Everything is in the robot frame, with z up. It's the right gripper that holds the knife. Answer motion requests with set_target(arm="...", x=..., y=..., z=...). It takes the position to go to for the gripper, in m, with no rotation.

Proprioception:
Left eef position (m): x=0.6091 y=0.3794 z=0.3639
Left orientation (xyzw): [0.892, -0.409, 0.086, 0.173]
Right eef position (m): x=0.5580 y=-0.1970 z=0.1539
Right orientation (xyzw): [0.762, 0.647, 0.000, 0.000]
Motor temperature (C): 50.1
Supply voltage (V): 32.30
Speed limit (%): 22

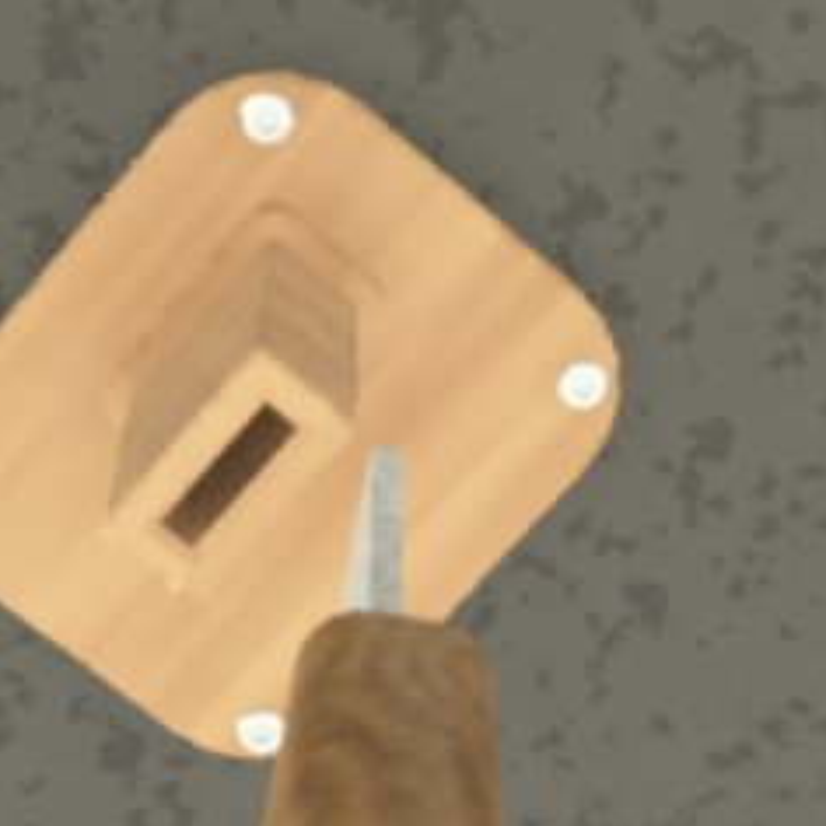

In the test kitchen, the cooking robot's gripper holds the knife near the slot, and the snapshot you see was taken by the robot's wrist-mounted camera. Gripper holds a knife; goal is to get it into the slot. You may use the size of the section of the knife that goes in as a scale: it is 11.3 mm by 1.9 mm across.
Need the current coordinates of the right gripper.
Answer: x=0.5580 y=-0.1970 z=0.1539
